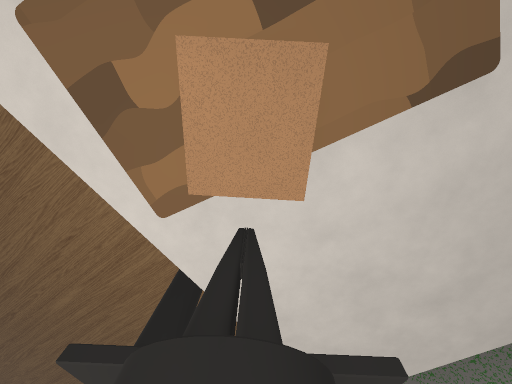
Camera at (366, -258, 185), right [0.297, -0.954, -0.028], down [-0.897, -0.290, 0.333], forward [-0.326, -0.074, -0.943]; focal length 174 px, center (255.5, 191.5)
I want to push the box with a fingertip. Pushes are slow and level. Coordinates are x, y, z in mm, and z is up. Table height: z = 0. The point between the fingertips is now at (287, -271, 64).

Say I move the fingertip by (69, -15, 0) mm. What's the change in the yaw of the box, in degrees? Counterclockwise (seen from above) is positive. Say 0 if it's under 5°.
28

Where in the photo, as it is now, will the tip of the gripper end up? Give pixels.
(295, 158)

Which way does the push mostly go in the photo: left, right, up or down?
up

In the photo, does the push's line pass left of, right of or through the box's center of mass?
Right of it
